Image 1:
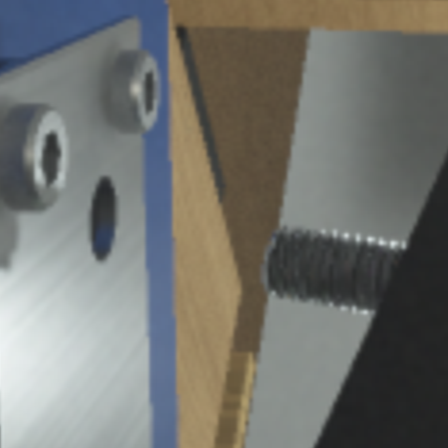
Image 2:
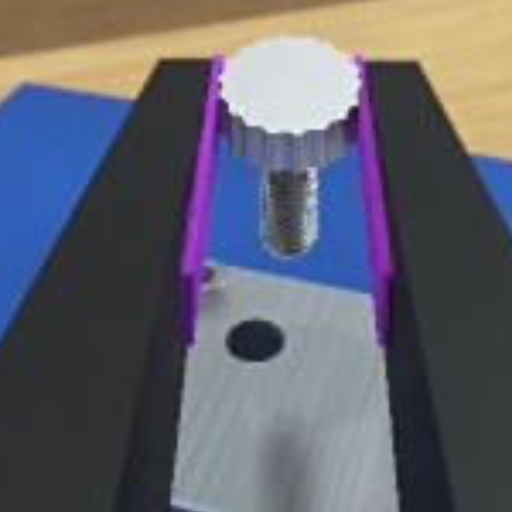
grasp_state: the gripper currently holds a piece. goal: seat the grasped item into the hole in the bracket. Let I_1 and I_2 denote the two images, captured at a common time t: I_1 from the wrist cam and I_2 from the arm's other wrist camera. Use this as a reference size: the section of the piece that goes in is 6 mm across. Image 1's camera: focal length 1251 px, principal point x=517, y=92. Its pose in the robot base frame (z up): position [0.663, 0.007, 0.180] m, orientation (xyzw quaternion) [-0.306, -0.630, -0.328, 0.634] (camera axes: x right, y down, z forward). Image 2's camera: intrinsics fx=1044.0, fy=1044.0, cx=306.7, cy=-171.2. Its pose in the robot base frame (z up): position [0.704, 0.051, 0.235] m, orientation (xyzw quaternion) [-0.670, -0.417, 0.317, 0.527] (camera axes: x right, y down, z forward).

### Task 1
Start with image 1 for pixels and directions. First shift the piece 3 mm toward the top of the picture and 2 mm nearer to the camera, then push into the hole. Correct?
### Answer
No. Swing the piece's rear end 8 degrees toward the top of the picture and 12 degrees further from the camera, pivoting on its tip. Then make that move, and push it straight in.
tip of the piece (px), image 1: x=276, y=259
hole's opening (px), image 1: x=103, y=219
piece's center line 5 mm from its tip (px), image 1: x=335, y=270
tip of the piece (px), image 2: x=288, y=236
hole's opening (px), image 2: x=255, y=340
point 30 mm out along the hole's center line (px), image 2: x=255, y=99
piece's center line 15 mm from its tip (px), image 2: x=289, y=136
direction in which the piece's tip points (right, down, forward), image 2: [-0.02, 0.88, 0.47]
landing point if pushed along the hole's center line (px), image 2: x=287, y=339
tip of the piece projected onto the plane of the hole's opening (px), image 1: x=109, y=256
